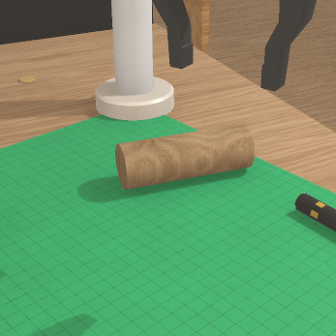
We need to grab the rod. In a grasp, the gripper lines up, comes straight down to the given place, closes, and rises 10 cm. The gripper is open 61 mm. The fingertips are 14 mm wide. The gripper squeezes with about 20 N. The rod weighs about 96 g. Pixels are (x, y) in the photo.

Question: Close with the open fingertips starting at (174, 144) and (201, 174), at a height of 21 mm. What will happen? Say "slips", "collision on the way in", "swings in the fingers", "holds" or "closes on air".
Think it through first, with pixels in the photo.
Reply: Way in: clear.
The fingers overlap it by 20 mm from their tips.
Width at the pads: 41 mm
Once gripped, the pads press on it head-on.
Weight: about 96 g
Center of mass: (185, 155), 1 mm horizontally from the middle of where it's gripped
The pads can hold that.
Answer: holds
